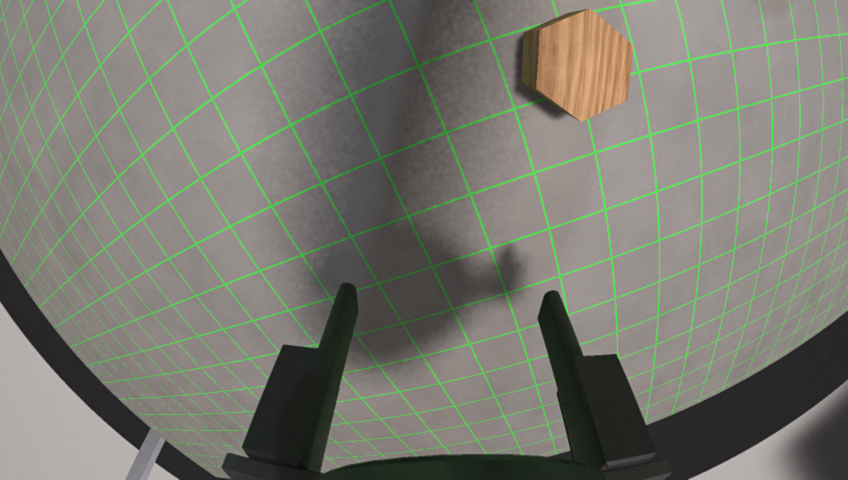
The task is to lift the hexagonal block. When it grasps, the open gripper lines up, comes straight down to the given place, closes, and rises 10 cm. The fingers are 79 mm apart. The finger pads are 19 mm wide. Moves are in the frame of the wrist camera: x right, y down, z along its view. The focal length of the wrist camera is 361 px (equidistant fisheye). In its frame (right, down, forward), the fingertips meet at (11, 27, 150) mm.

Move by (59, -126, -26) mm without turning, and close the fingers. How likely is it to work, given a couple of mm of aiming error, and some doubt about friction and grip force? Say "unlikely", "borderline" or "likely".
unlikely

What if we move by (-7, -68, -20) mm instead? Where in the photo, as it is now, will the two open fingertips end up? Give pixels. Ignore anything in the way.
(331, 128) and (537, 136)

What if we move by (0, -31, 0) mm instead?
(357, 227) and (541, 235)

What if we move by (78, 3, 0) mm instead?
(536, 305) and (676, 303)
